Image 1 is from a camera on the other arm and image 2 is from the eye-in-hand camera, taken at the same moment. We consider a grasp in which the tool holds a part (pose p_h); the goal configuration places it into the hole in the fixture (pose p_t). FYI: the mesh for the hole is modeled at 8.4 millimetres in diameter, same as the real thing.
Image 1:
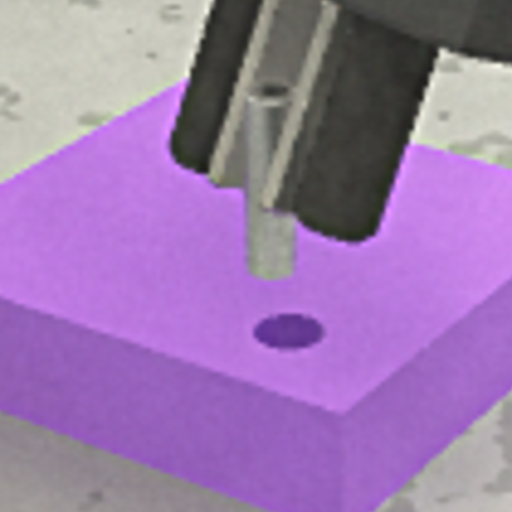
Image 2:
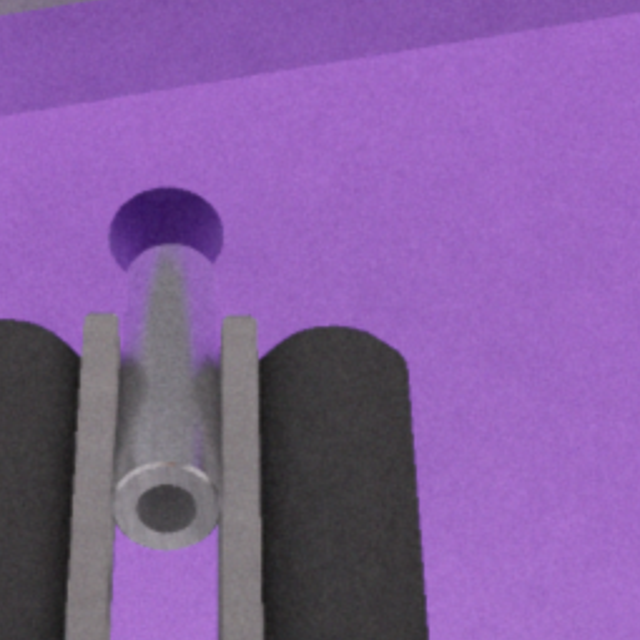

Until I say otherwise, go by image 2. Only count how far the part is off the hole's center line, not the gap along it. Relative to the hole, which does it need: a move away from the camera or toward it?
away
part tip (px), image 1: (271, 265)
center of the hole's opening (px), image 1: (289, 331)
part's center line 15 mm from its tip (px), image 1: (271, 150)
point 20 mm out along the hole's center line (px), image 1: (286, 179)
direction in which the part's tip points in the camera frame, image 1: [-0.03, 0.84, 0.55]
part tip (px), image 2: (171, 283)
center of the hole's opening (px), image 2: (166, 236)
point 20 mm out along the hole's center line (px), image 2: (175, 410)
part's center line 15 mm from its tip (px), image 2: (168, 425)
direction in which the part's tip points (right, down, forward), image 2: [0.00, -0.39, 0.92]
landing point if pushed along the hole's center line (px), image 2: (167, 206)
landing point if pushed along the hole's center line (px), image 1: (273, 339)
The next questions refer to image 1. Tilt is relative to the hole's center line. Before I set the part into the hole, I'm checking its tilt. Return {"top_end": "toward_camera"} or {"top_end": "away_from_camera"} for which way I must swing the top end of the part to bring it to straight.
{"top_end": "away_from_camera"}
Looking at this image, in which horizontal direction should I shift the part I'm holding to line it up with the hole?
To the right.
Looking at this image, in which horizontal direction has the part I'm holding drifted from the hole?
To the left.
